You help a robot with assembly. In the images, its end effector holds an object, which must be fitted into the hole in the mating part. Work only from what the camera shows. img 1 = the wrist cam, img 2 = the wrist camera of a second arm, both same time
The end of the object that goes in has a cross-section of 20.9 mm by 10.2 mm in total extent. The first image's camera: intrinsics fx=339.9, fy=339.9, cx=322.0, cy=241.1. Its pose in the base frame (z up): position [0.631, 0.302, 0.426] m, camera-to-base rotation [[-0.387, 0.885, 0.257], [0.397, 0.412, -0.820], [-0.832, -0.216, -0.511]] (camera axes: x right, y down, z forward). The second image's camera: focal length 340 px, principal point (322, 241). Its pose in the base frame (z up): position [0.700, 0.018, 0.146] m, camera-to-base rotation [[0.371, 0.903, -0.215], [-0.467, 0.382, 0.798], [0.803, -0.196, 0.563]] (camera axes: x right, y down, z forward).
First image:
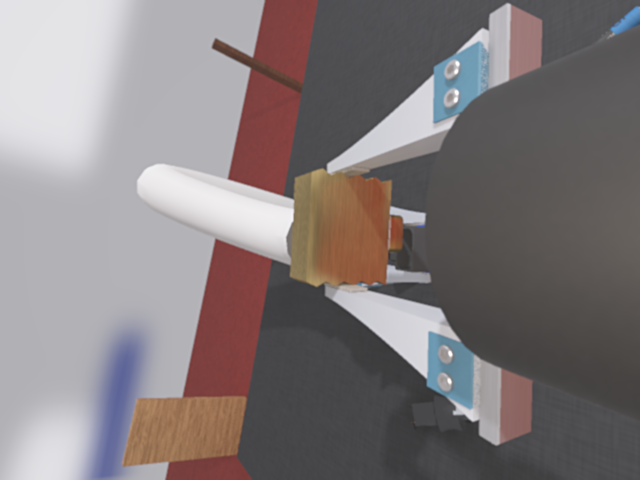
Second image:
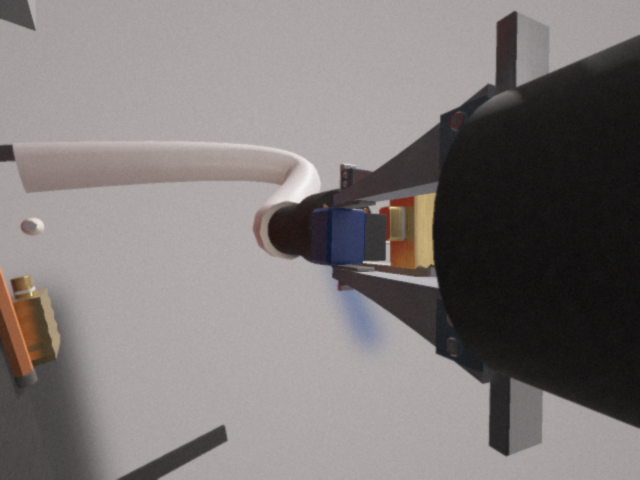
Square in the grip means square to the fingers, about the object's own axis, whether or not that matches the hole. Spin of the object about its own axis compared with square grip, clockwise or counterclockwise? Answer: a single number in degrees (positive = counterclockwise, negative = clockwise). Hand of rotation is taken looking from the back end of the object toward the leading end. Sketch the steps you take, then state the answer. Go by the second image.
Across its leading end, its midline runs from (384, 207) to (384, 240)
Square in the fingers, that would run from (384, 207) to (384, 240)
So it's rolled about 0°
So: 0
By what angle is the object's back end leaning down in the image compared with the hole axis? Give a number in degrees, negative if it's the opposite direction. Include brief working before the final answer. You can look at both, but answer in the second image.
Leading end at (384, 223)
30 mm back along its center line: (419, 224)
If it were straight, that would be at (419, 225)
The difference has a component of 1.8 px up in the image
At about 1.55 px/mm, that's 1.8 / 1.55 = 1.2 mm
Its back end leans asin(1.2 / 30) = 2° that way, so its leading end points down in the image
So: -2
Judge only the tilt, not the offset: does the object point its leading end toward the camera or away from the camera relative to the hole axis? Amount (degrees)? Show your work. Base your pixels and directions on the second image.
Leading end at (384, 223)
30 mm back along its center line: (419, 224)
If it were straight, that would be at (419, 225)
The difference has a component of 0.1 px away from the camera
At about 1.19 px/mm, that's 0.1 / 1.19 = 0.1 mm
Its back end leans asin(0.1 / 30) = 0° that way
So: 0°
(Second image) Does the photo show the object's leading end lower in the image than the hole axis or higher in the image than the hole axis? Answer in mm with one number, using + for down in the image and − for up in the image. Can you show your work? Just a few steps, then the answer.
Leading end at (384, 223), hole at (376, 237)
Gap along the axis ≈ 8.3 mm
Pushed straight in, it lands at (373, 223)
Its miss has a component of 14.4 px up in the image
Scale that way ≈ 1.72 px/mm
Offset = 14.4 / 1.72 = 8.4 mm
So: -8.4
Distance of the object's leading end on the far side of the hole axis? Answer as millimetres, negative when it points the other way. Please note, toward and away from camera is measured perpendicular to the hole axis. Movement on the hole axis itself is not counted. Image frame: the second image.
3.5
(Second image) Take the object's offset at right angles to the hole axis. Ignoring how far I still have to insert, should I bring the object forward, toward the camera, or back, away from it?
I should bring it forward.
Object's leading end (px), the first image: (397, 233)
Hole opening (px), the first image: (404, 248)
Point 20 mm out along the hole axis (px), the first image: (376, 248)
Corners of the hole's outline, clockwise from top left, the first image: (397, 228), (412, 228), (411, 270), (396, 268)
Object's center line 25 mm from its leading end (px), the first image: (360, 231)
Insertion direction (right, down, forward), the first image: [0.88, 0.01, 0.47]
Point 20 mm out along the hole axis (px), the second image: (402, 238)
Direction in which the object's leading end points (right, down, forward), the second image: [-0.85, 0.02, -0.53]
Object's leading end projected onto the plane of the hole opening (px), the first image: (408, 234)
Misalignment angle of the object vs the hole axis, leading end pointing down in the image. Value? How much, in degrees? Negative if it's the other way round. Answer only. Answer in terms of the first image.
2
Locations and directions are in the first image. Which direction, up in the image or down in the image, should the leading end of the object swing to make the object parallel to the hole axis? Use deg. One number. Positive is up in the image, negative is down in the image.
2
